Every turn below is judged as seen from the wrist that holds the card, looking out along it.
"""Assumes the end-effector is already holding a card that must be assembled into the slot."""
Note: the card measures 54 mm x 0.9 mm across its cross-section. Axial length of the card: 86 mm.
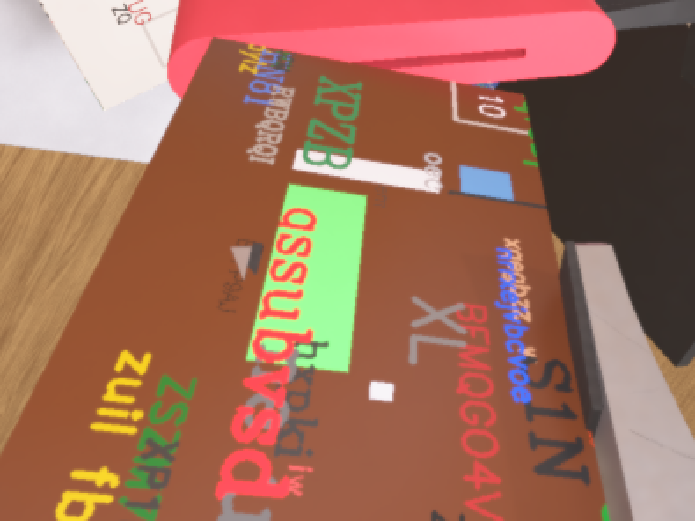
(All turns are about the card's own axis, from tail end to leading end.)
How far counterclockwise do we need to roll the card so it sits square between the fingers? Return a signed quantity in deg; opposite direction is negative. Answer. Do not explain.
+11.5
